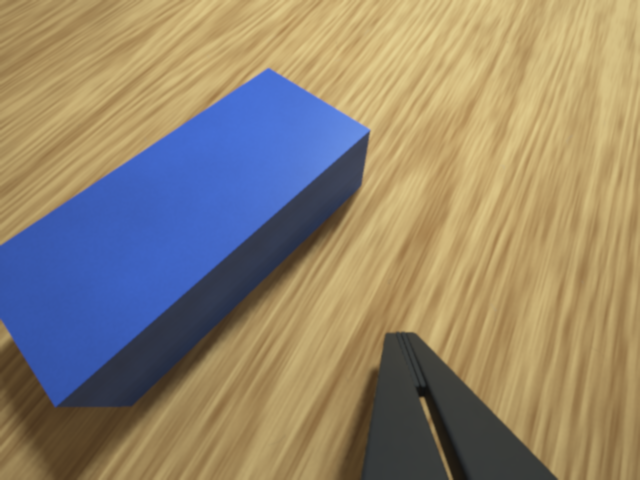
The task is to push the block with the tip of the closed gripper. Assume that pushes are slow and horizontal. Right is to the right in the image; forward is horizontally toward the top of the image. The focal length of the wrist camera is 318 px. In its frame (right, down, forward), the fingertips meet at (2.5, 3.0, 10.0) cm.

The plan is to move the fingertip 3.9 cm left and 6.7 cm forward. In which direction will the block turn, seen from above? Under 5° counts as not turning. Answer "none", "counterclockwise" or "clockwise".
counterclockwise
